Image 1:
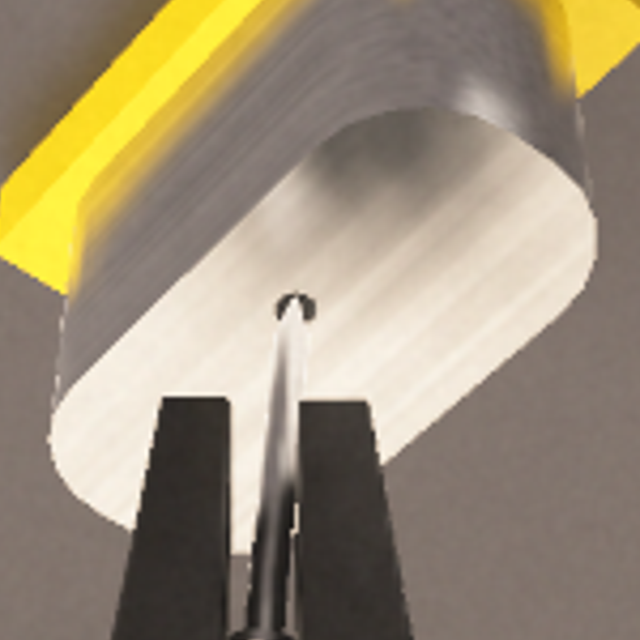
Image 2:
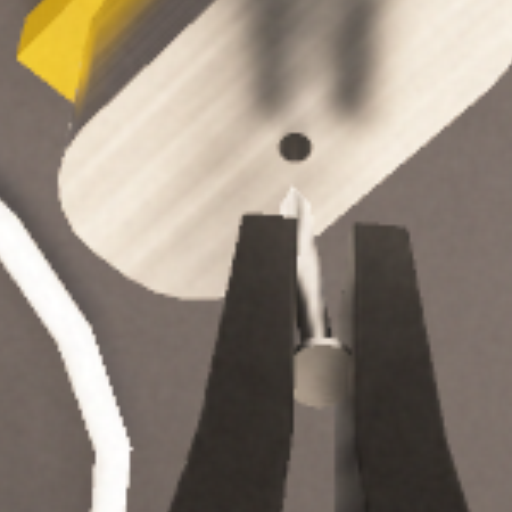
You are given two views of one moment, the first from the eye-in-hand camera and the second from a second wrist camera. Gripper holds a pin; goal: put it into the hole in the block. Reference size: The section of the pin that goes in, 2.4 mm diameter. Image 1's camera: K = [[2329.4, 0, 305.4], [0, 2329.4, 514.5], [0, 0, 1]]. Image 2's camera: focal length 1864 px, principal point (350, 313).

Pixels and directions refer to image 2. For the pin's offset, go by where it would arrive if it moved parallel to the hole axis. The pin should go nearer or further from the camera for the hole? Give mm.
Nearer, 2.7 mm.

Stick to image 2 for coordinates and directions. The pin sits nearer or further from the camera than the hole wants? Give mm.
Further, 2.7 mm.

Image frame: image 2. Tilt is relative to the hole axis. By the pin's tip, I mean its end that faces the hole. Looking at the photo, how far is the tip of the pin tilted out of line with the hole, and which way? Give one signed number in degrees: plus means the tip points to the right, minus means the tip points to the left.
-4°

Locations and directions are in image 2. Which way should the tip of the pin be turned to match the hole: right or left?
Right

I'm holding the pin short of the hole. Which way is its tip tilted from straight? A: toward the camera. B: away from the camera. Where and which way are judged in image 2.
B

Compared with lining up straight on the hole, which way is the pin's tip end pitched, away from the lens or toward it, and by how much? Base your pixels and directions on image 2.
Away from the lens, 6°

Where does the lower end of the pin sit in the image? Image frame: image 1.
(295, 299)

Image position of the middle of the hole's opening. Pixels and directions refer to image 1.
(295, 309)

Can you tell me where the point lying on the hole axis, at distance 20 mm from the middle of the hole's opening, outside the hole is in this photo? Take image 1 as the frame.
(294, 523)

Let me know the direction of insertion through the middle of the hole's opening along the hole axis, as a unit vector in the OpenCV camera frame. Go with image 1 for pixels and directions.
[0.00, -0.71, 0.70]

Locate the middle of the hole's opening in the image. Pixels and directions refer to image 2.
(295, 147)

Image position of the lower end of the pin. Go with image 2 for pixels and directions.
(292, 188)

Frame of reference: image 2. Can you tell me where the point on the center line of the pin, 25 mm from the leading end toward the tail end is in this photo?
(316, 343)

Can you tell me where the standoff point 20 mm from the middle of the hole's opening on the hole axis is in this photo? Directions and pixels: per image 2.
(294, 287)

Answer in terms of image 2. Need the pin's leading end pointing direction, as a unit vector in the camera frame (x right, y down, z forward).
[-0.09, -0.51, 0.86]

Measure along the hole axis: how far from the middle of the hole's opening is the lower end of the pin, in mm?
2.1 mm

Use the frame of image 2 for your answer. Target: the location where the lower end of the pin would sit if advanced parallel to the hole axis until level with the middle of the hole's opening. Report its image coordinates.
(293, 174)

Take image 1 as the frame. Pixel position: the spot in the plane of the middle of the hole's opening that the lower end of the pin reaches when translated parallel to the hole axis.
(295, 278)

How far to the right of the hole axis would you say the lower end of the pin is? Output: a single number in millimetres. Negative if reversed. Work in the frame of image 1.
0.0
